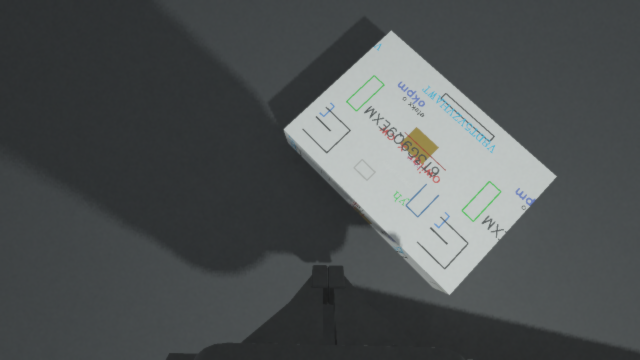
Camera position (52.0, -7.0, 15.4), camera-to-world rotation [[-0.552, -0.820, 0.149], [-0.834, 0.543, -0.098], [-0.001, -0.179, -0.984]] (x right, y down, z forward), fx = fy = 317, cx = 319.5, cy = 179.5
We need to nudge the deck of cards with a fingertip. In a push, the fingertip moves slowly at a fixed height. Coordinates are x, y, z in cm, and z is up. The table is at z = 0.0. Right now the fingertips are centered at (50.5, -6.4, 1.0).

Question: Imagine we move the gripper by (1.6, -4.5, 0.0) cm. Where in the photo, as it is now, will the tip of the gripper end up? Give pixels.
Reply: (390, 186)

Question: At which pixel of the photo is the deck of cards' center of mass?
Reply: (411, 158)

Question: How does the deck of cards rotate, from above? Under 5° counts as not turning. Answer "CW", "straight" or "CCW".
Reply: straight

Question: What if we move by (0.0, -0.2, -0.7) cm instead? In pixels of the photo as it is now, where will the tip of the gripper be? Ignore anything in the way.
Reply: (331, 268)
